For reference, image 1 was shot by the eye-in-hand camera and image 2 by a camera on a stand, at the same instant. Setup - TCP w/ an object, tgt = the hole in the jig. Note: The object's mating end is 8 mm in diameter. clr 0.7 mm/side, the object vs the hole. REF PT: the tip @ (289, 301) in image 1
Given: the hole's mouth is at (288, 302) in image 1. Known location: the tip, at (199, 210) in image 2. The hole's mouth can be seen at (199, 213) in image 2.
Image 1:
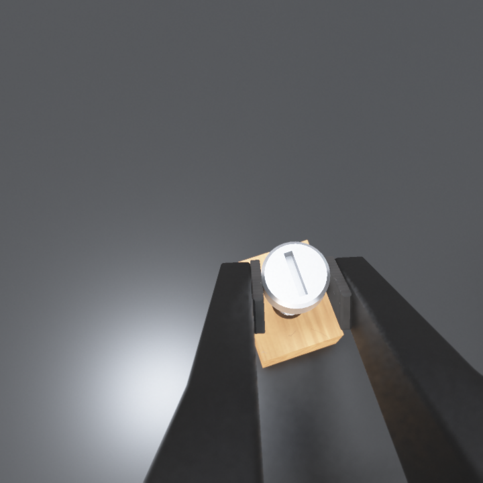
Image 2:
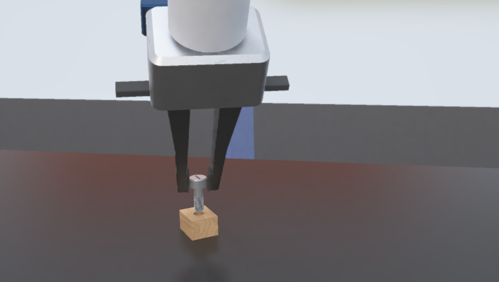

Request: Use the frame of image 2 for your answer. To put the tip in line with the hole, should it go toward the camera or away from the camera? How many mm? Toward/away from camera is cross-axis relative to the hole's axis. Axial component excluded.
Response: away, 0.4 mm

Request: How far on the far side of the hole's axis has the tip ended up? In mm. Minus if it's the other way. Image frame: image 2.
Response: -0.4

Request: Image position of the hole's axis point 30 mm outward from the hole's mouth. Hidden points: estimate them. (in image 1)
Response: (294, 273)

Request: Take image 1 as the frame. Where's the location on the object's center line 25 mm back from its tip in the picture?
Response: (294, 277)

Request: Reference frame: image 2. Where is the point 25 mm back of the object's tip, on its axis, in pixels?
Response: (197, 181)

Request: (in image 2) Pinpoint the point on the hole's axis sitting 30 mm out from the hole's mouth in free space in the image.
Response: (197, 178)

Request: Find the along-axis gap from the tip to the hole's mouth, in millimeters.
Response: 3.0 mm

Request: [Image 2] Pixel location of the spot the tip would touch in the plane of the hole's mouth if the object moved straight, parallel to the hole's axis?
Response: (199, 213)

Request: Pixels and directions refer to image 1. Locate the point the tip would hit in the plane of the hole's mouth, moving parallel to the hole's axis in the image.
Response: (289, 303)
